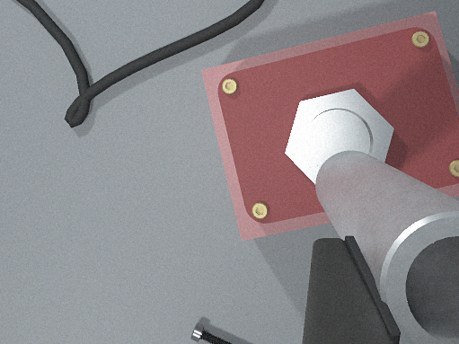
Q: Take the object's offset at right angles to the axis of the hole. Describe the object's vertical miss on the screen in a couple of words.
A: Too far down

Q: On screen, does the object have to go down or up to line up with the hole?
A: Up

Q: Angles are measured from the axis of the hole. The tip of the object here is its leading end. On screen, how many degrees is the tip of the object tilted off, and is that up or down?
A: 4°, up

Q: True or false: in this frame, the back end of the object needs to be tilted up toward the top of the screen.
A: True

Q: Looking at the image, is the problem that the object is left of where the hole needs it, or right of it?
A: It's right of it.

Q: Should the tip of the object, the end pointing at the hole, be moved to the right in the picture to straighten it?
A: Yes
